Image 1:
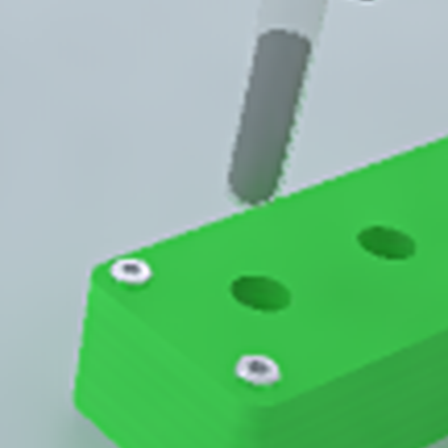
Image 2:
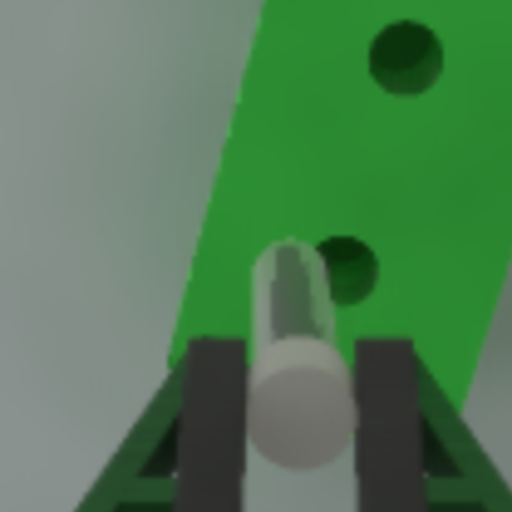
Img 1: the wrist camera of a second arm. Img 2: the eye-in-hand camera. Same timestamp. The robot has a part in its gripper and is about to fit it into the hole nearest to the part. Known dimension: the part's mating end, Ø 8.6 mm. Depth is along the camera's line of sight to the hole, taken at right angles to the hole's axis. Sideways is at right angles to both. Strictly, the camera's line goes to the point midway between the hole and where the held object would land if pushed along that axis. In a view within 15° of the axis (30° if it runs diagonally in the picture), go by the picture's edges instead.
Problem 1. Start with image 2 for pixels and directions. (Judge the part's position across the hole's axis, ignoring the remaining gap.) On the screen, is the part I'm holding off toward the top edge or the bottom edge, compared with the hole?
top
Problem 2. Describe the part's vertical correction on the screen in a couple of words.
Move it down
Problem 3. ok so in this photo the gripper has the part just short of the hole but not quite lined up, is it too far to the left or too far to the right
too far to the left
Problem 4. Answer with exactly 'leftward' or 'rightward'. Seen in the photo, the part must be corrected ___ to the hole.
rightward
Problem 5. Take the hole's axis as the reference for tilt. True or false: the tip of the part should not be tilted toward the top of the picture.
True
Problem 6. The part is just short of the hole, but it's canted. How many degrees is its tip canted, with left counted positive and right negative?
+2°
